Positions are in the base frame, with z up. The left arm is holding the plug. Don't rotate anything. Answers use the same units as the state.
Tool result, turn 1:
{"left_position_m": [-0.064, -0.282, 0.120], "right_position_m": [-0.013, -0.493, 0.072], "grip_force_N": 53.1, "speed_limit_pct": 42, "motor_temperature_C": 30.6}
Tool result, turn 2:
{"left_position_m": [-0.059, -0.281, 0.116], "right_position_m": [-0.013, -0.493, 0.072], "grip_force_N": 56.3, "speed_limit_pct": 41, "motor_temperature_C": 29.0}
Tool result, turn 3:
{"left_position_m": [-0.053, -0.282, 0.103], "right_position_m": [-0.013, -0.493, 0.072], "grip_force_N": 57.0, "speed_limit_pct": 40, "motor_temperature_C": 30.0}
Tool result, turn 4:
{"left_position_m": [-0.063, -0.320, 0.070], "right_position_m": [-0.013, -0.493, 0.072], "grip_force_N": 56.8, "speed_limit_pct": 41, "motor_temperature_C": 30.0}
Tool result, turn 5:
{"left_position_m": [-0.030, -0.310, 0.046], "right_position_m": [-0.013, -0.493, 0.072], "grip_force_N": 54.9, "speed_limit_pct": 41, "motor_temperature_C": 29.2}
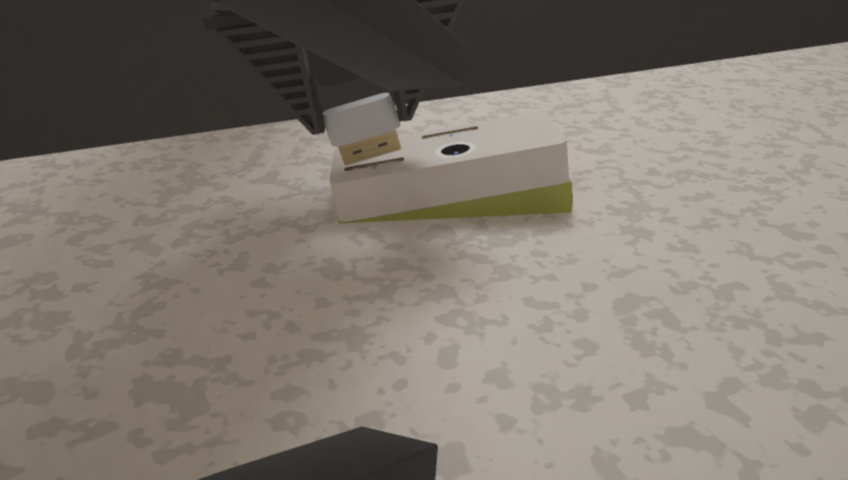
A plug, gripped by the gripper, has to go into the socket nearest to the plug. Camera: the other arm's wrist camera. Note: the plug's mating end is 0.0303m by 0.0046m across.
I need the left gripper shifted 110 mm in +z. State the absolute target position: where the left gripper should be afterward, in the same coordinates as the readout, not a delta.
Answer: [-0.030, -0.310, 0.156]
